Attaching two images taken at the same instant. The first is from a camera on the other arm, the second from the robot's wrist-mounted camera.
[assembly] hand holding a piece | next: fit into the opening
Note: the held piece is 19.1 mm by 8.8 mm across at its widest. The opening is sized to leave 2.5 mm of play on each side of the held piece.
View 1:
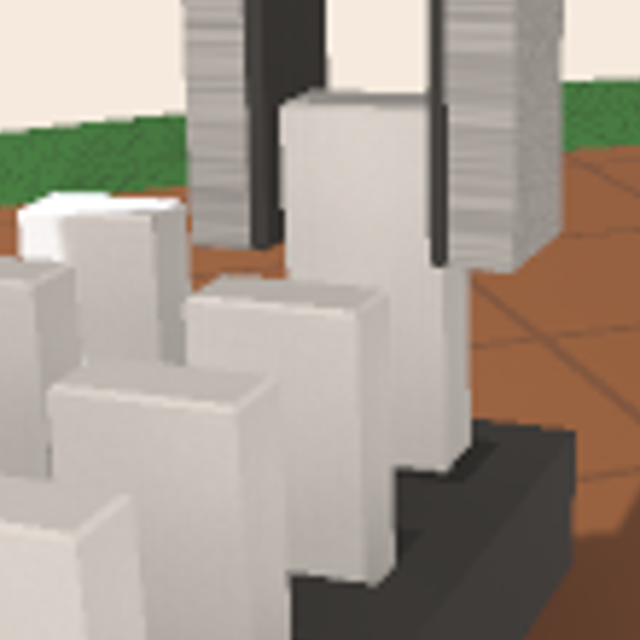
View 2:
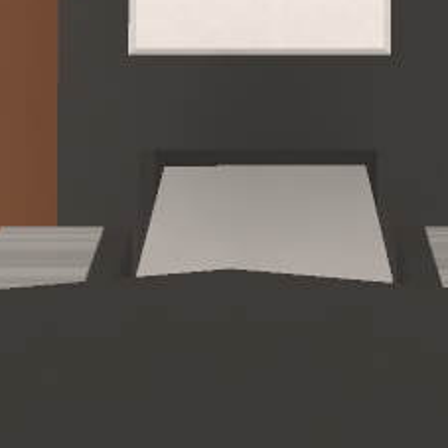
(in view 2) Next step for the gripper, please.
It's lined up and straight, so push it straight in.
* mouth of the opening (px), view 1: (388, 450)
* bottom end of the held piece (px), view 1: (383, 452)
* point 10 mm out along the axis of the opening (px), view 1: (386, 373)
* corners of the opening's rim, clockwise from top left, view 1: (274, 459), (319, 419), (499, 441), (463, 484)
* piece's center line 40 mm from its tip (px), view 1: (373, 126)
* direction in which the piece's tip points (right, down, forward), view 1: [0.02, 0.91, 0.42]
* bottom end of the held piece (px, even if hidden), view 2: (265, 210)
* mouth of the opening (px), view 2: (264, 222)
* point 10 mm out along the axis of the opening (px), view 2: (262, 267)
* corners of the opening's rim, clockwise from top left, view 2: (138, 150), (389, 150), (389, 295), (138, 295)
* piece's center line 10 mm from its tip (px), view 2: (264, 253)
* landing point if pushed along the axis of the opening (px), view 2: (265, 209)
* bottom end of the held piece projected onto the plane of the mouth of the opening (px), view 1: (383, 454)
